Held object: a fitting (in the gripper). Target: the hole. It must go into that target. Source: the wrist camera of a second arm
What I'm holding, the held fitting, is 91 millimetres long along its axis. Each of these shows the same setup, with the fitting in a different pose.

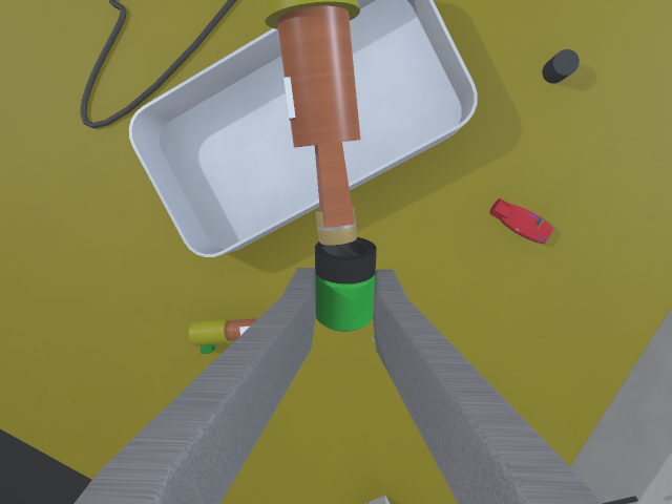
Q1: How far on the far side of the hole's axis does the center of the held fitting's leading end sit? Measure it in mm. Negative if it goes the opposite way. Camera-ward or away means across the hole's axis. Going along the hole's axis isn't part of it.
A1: -1.5

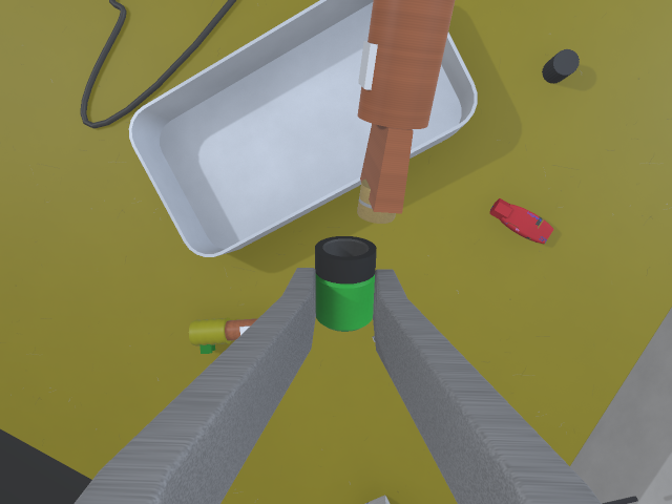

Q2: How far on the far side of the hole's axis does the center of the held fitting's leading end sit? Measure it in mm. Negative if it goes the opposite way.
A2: 2.2

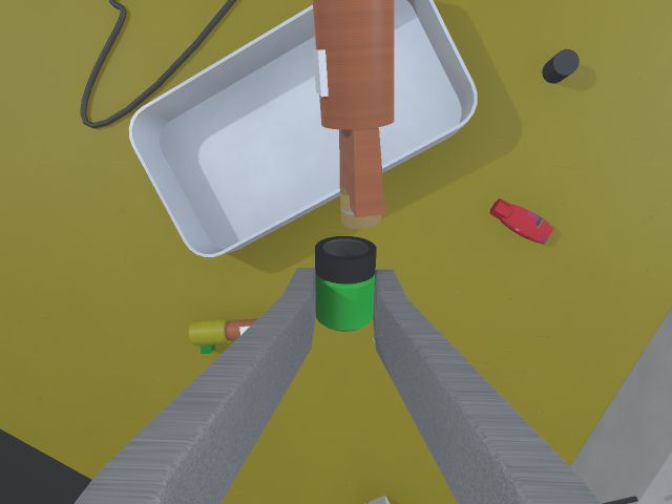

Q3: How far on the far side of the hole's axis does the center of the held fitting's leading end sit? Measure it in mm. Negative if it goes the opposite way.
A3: -2.2

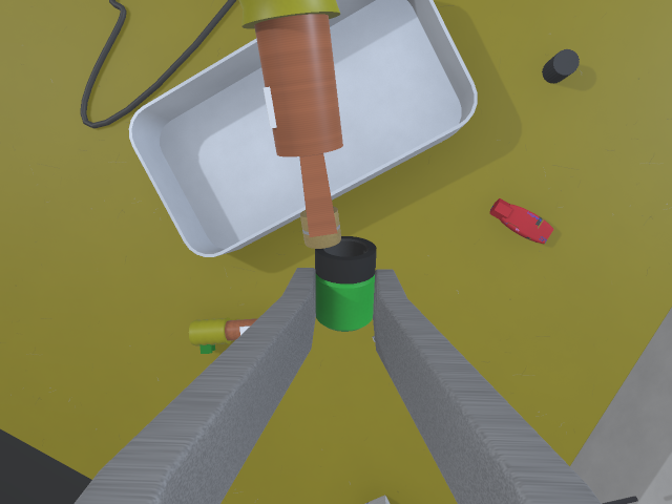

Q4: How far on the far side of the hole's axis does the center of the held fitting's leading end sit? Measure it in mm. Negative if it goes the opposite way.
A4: 1.9

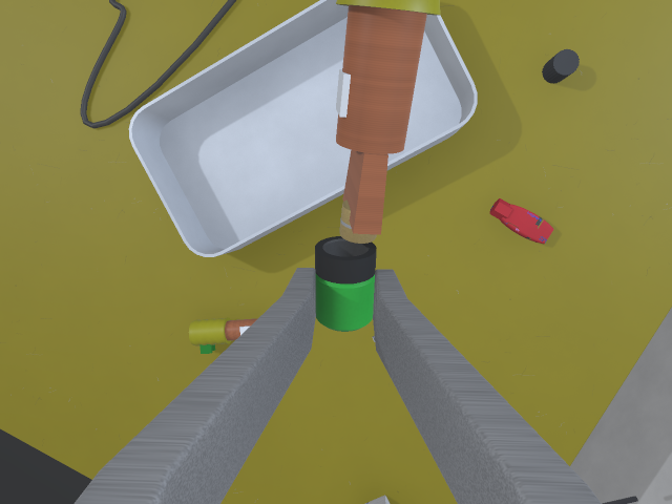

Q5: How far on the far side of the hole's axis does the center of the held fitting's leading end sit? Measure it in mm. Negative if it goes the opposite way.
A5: 2.6

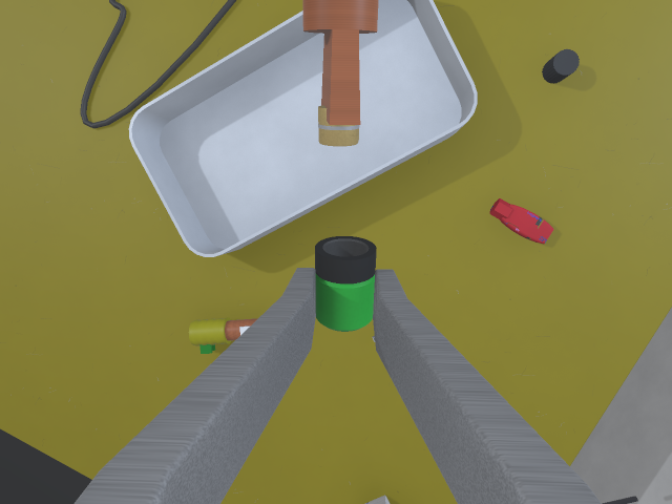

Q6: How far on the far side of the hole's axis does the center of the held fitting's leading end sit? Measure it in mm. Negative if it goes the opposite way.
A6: 3.6
